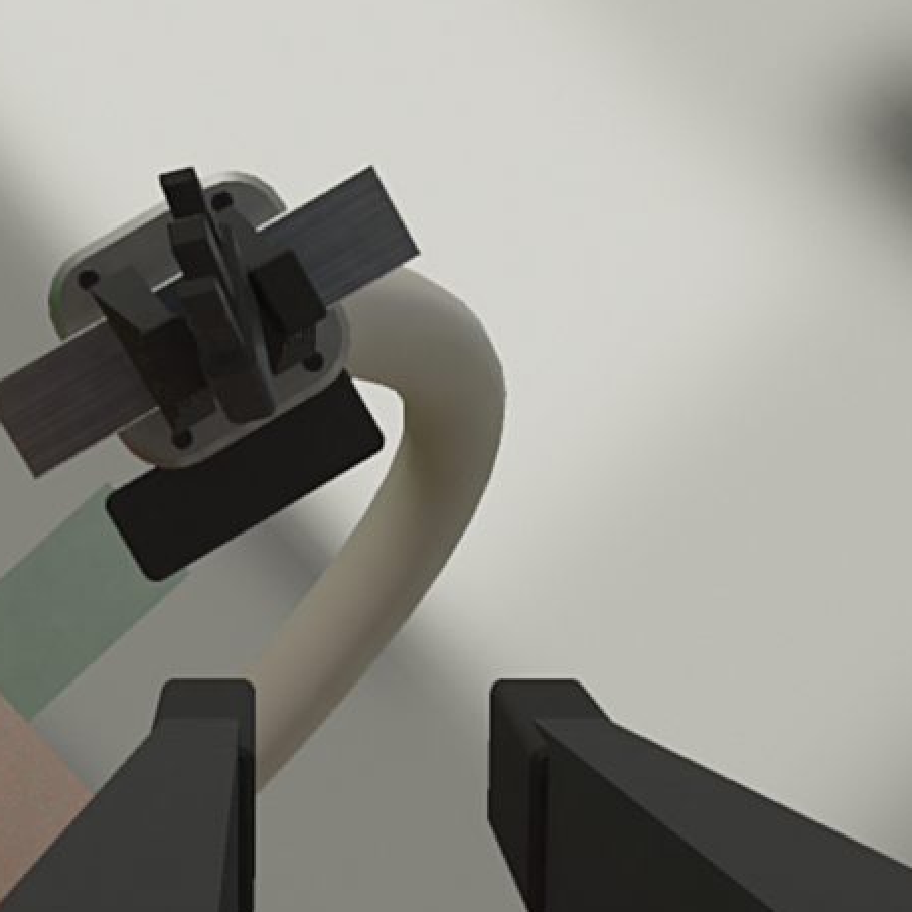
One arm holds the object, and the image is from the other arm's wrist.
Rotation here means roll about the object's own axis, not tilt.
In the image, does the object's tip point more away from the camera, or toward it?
Toward
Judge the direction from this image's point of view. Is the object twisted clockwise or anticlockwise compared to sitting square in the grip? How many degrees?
Clockwise, 19 degrees
